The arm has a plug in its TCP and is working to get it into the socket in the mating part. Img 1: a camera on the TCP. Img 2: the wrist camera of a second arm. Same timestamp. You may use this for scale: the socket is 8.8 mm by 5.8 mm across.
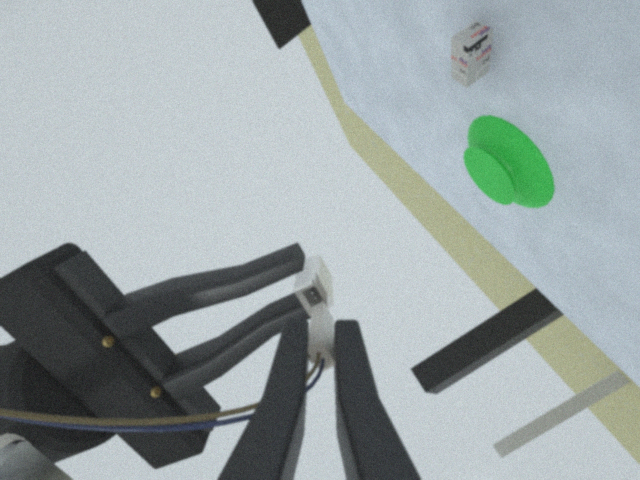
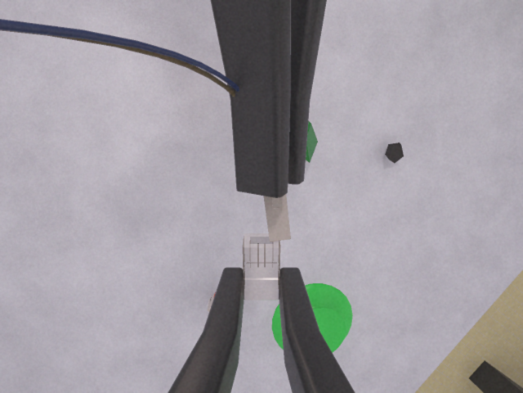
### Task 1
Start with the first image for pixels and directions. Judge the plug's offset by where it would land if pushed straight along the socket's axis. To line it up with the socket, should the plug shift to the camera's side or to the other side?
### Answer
the camera's side
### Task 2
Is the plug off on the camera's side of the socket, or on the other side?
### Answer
the other side
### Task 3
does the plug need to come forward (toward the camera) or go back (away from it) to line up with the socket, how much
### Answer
forward, 5.9 mm
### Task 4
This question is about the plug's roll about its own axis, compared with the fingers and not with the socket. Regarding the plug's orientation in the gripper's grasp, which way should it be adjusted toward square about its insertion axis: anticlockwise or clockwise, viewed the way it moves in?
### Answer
Clockwise
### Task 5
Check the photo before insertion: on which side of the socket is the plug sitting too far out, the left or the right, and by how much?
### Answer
The right, 3.6 mm
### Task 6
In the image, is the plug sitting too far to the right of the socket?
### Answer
Yes
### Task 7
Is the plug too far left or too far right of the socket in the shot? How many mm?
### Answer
Right, 3.6 mm
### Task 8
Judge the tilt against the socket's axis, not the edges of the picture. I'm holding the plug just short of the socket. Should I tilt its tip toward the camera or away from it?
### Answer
Toward the camera.
